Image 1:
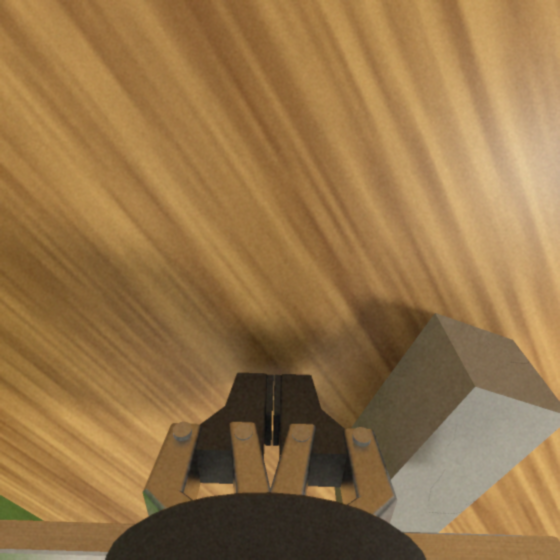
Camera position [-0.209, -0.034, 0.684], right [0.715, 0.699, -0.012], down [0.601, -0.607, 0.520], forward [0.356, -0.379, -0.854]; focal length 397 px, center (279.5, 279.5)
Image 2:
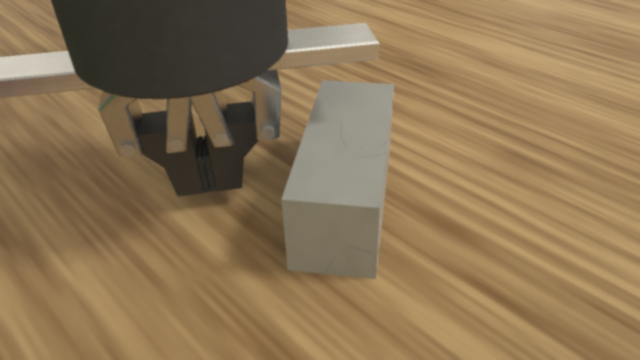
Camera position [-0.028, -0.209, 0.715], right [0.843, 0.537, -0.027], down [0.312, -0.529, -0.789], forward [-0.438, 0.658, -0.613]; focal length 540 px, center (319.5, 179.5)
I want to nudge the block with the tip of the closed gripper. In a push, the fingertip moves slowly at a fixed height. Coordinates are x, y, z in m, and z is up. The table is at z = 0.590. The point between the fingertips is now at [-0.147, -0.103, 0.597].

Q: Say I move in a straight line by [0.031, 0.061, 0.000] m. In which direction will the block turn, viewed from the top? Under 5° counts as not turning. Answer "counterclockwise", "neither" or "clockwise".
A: clockwise
